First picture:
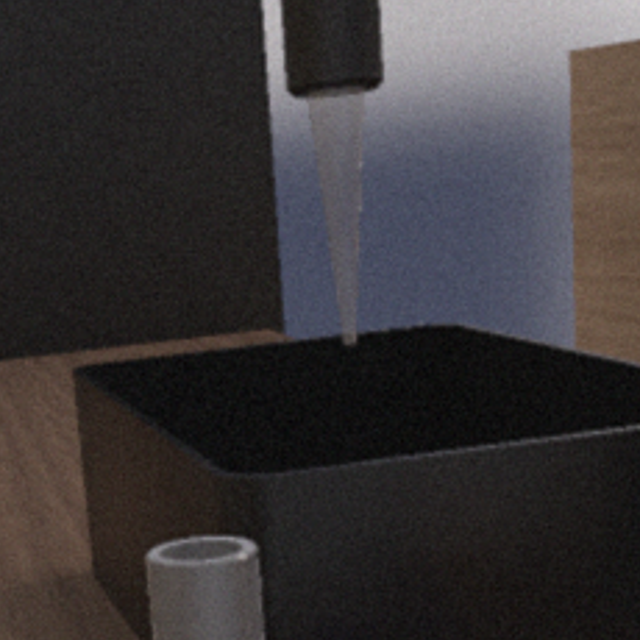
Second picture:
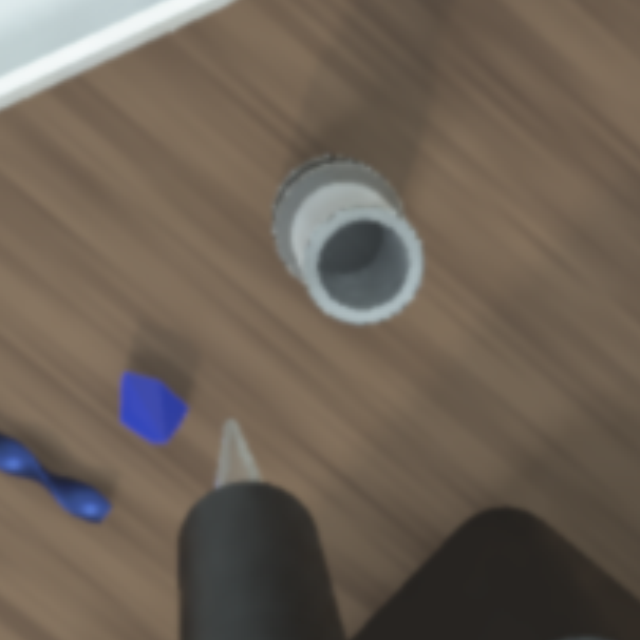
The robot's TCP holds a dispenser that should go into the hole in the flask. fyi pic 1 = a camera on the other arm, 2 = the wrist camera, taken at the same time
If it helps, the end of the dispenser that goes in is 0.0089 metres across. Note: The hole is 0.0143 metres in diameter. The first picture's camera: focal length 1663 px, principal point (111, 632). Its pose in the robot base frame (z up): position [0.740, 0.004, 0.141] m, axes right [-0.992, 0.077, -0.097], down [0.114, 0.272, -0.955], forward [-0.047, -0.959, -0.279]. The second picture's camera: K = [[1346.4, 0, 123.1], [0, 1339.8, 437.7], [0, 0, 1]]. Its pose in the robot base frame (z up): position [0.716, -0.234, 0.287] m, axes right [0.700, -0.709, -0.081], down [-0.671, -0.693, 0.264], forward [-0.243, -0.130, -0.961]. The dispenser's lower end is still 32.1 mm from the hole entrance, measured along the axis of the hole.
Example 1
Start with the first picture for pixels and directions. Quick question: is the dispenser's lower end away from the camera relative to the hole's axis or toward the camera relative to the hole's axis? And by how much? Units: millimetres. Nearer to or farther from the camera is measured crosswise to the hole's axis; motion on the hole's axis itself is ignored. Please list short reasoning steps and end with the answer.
Tip at (349, 344), hole at (201, 550)
Gap along the axis ≈ 32.1 mm
Pushed straight in, it lands at (360, 534)
Its miss has a component of 3.7 px away from the camera
Scale that way ≈ 1.39 px/mm
Offset = 3.7 / 1.39 = 2.7 mm
So: away, 2.7 mm
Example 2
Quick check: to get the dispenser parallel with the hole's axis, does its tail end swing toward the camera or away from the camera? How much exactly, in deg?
toward, 5 degrees
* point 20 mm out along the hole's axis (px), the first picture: (191, 433)
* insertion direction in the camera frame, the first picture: [0.10, 0.96, 0.28]
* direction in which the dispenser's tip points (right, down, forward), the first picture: [0.09, 0.98, 0.19]
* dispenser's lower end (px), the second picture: (230, 425)
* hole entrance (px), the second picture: (363, 265)
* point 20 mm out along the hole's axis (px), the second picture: (376, 284)
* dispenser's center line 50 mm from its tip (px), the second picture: (253, 583)
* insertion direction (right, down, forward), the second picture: [0.08, -0.26, 0.96]
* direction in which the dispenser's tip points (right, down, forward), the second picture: [0.03, -0.34, 0.94]
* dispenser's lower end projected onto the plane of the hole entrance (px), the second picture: (231, 375)
